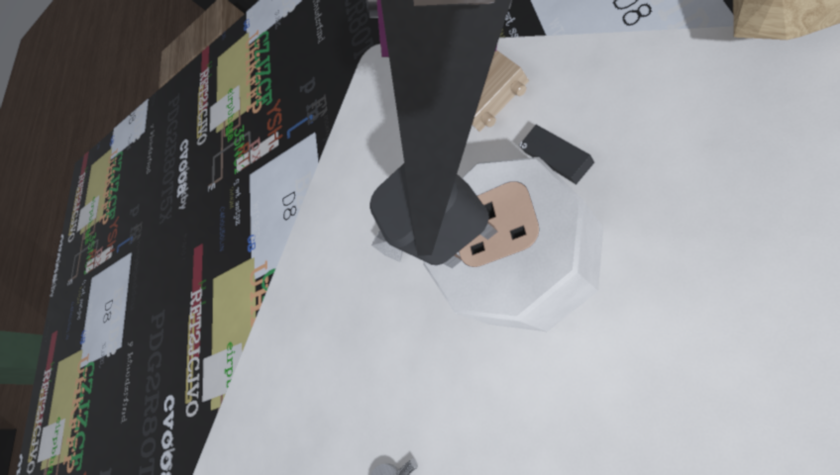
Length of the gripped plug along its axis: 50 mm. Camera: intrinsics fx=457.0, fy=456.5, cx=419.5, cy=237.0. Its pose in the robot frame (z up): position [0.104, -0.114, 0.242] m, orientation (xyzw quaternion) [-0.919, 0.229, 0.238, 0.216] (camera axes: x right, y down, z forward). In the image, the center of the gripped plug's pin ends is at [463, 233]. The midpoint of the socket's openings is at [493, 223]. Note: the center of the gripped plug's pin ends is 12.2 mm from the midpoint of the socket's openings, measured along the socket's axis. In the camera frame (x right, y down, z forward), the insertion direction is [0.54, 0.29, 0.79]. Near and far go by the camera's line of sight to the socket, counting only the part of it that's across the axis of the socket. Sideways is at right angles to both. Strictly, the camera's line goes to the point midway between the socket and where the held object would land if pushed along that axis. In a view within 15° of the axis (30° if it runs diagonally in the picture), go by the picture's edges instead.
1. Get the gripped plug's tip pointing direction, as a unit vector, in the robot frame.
[-0.02, 0.01, -1.00]
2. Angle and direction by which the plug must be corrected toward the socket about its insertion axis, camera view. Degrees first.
19° clockwise
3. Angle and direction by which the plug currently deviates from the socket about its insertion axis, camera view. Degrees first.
19° counterclockwise
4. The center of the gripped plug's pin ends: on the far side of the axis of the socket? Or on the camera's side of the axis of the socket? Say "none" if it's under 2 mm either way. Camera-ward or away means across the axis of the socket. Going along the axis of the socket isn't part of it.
far side
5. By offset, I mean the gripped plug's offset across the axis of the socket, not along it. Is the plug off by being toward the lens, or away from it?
Away from the lens, 3 mm.
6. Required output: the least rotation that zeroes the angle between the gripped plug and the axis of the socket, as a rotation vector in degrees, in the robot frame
[-1, -1, 0]
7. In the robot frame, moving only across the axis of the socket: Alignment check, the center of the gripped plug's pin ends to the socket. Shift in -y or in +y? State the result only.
+y
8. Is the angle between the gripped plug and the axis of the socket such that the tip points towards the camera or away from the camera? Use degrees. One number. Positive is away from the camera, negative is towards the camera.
1
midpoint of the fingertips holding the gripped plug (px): [419, 208]
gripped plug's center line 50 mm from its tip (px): [408, 196]
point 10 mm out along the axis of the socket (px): [484, 217]
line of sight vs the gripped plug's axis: 32°
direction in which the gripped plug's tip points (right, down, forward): [0.52, 0.29, 0.81]
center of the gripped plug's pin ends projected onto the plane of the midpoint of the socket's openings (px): [474, 240]
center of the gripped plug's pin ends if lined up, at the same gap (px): [482, 215]
